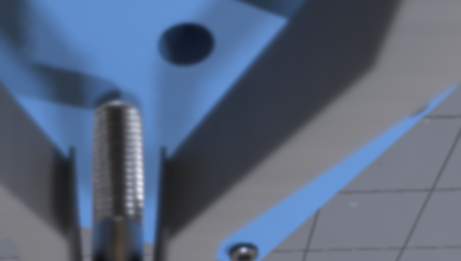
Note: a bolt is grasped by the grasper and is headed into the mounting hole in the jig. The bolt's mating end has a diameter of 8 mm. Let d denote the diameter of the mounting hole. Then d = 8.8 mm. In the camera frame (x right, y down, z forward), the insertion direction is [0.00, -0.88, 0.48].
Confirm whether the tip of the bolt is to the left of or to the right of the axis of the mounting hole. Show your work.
Tip at (117, 116), mounting hole at (186, 45)
Gap along the axis ≈ 3.9 mm
Pushed straight in, it lands at (117, 98)
Its miss has a component of 69.8 px left
Scale that way ≈ 6.29 px/mm
Offset = 69.8 / 6.29 = 11.1 mm
Answer: Left

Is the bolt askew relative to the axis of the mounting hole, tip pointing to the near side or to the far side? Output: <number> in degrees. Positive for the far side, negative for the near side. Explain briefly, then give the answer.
Tip at (117, 116)
20 mm back along its center line: (117, 218)
If it were straight, that would be at (117, 218)
The difference has a component of 0.1 px to the near side
At about 3.82 px/mm, that's 0.1 / 3.82 = 0.0 mm
Its rear end leans asin(0.0 / 20) = 0° that way
Answer: 0

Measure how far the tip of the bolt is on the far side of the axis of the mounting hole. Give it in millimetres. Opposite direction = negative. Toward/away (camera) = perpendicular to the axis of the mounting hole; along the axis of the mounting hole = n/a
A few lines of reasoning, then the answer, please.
Tip at (117, 116), mounting hole at (186, 45)
Gap along the axis ≈ 3.9 mm
Pushed straight in, it lands at (117, 98)
Its miss has a component of 50.6 px to the far side
Scale that way ≈ 4.61 px/mm
Offset = 50.6 / 4.61 = 11.0 mm
Answer: 11.0

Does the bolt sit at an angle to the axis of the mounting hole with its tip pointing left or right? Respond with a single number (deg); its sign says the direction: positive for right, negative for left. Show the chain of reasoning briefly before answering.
Tip at (117, 116)
20 mm back along its center line: (117, 218)
If it were straight, that would be at (117, 218)
The difference has a component of 0.1 px right
At about 6.61 px/mm, that's 0.1 / 6.61 = 0.0 mm
Its rear end leans asin(0.0 / 20) = 0° that way
Answer: 0
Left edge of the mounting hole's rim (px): (157, 46)
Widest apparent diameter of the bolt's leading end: 47 px
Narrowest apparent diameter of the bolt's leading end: 32 px
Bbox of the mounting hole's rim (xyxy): [157, 22, 214, 66]
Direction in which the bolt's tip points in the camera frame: [0.00, -0.87, 0.48]
